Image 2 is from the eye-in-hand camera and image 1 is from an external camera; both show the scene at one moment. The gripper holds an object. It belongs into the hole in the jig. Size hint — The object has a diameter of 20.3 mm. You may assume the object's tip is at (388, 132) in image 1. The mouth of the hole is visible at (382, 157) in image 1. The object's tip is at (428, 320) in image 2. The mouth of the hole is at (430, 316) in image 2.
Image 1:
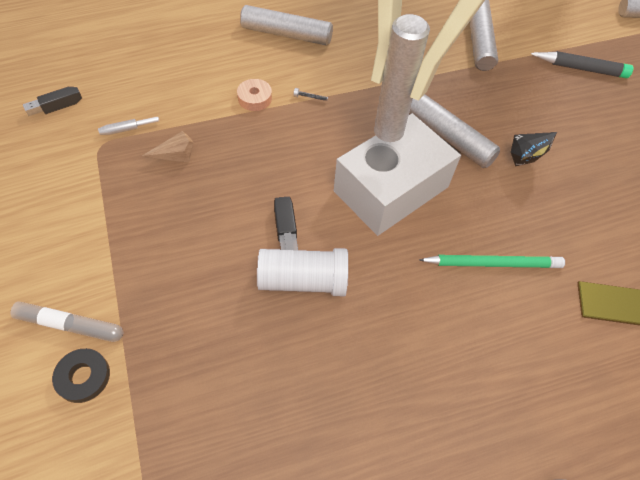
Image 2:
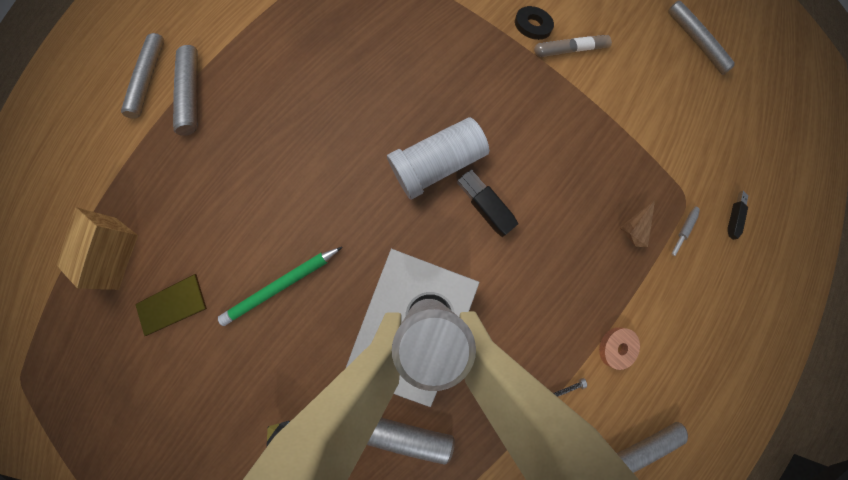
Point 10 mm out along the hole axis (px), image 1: (384, 147)
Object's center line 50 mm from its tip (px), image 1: (401, 74)
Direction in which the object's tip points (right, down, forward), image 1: [-0.04, 0.52, 0.85]
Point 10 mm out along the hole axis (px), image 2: (430, 318)
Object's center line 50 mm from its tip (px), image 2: (431, 334)
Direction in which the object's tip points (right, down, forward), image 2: [0.00, 0.13, 0.99]
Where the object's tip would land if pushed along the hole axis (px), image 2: (428, 316)
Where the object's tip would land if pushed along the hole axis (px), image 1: (383, 158)
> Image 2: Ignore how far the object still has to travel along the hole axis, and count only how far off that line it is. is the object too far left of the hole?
yes
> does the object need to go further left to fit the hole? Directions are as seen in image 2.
no
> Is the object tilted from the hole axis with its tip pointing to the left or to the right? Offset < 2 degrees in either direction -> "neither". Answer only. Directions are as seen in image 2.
neither
